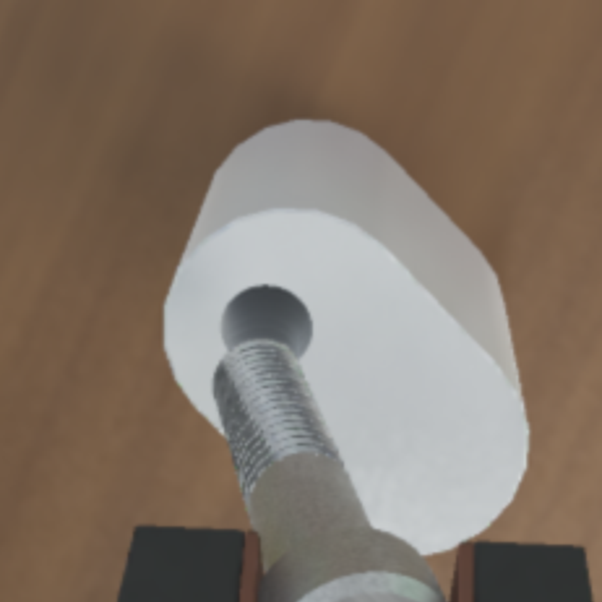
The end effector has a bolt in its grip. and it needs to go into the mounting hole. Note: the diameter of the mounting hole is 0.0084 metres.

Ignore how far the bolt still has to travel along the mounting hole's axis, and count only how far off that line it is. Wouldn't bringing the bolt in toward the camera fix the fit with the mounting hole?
Yes
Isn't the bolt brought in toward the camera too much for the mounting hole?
No
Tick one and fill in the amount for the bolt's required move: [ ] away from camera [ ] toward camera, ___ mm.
Toward camera, 1.4 mm
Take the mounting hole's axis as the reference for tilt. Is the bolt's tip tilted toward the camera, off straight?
No.
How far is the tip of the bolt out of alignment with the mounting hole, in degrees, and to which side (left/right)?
14 degrees, left
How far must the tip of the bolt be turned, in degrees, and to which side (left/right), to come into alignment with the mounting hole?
14 degrees, right
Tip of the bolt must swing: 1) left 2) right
2
